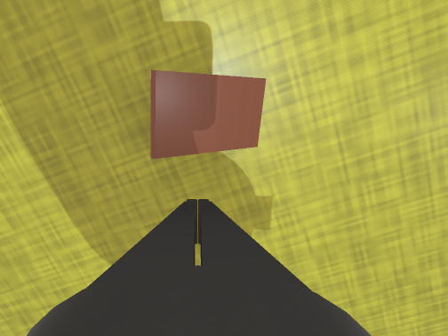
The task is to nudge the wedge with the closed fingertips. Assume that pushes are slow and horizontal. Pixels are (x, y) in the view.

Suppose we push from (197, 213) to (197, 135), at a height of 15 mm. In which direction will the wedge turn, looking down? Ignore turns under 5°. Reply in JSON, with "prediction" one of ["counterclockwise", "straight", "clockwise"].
{"prediction": "straight"}
